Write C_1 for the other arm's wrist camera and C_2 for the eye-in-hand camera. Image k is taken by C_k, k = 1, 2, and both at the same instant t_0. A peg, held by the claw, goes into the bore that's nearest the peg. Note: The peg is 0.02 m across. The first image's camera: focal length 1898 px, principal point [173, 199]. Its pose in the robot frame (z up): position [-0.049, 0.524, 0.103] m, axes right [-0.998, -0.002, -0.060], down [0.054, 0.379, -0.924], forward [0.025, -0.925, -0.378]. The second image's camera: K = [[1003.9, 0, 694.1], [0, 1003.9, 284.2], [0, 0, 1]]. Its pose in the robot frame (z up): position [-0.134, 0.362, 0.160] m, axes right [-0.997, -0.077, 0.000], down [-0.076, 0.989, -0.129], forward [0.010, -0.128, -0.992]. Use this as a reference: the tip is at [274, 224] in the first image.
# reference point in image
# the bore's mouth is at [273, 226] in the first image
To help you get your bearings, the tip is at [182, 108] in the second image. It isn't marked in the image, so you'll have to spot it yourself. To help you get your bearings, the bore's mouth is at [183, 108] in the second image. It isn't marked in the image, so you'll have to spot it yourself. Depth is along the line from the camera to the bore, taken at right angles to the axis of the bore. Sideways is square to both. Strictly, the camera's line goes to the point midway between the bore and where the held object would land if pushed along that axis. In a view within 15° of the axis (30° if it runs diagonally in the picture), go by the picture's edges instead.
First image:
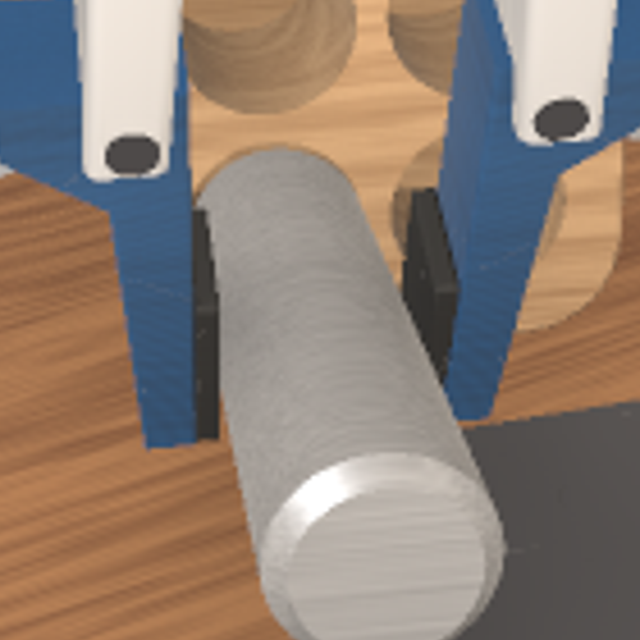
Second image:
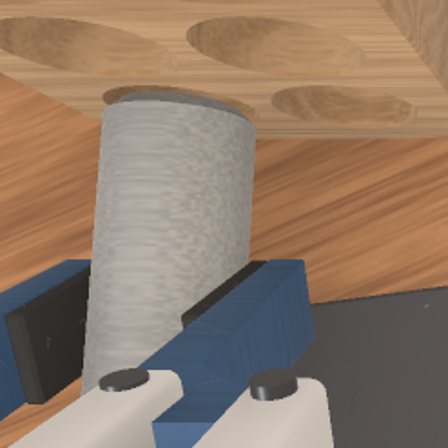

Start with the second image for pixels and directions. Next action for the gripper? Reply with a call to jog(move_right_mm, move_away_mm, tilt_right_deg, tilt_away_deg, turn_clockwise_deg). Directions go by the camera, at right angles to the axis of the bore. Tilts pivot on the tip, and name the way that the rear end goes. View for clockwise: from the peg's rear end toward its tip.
jog(0.0, 0.3, 0, 0, 0)
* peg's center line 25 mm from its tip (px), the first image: [304, 318]
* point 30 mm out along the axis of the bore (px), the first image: [310, 341]
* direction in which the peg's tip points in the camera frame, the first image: [-0.07, -0.37, 0.92]
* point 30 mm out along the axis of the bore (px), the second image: [169, 311]
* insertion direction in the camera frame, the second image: [0.00, -0.99, 0.13]
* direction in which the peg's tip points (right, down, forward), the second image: [0.00, -0.99, 0.13]
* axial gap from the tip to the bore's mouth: 0.2 mm
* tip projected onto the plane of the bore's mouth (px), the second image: [183, 107]
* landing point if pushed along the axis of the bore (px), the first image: [274, 224]
